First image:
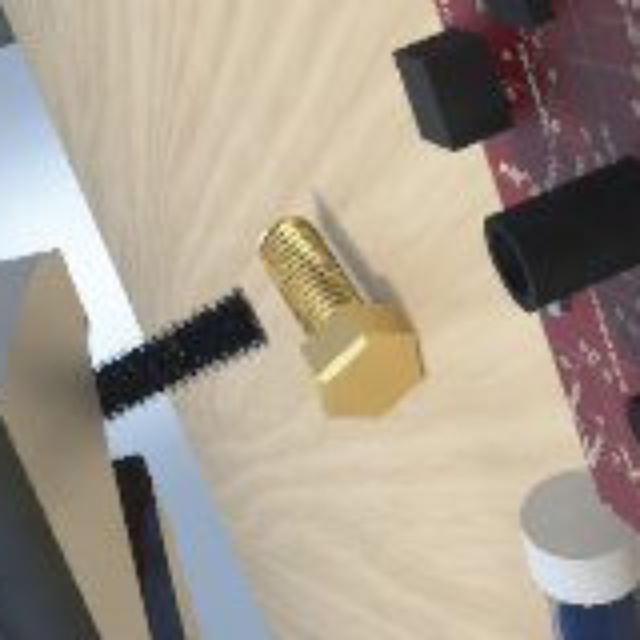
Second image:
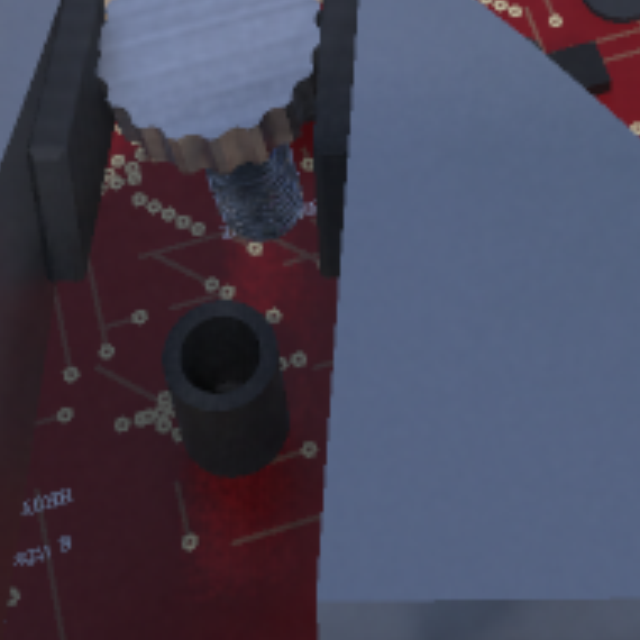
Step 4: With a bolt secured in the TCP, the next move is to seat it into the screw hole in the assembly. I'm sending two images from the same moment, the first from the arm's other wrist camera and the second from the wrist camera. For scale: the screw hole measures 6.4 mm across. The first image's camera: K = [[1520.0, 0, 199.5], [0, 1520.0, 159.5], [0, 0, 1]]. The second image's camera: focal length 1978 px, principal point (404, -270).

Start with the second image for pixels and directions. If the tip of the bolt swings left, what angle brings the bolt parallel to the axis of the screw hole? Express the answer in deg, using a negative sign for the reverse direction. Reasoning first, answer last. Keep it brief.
Tip at (263, 205)
20 mm back along its center line: (214, 56)
If it were straight, that would be at (238, 52)
The difference has a component of 24.6 px left
At about 16.0 px/mm, that's 24.6 / 16.0 = 1.5 mm
Its back end leans asin(1.5 / 20) = 4° that way, so its tip points right
Answer: 4
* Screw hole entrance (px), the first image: (509, 264)
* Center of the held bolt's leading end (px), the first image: (254, 315)
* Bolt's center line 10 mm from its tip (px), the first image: (147, 370)
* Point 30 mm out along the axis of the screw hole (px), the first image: (192, 402)
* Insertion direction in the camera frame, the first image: [0.92, -0.38, 0.13]
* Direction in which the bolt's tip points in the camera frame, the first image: [0.89, -0.45, 0.10]
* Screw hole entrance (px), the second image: (220, 354)
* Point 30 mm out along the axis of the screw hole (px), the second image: (178, 165)
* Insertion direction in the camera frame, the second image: [0.02, 0.66, 0.75]
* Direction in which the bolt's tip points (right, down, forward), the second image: [0.10, 0.65, 0.75]
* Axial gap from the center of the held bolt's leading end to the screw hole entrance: 22.6 mm
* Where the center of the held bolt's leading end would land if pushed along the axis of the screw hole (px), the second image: (285, 342)
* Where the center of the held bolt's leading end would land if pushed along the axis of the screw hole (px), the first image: (494, 212)

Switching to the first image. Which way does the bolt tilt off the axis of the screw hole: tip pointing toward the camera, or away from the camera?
Toward

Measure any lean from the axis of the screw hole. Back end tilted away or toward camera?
away

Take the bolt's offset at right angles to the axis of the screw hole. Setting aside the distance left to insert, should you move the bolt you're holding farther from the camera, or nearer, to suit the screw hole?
Farther

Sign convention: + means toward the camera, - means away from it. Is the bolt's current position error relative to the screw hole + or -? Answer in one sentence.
The error is +.
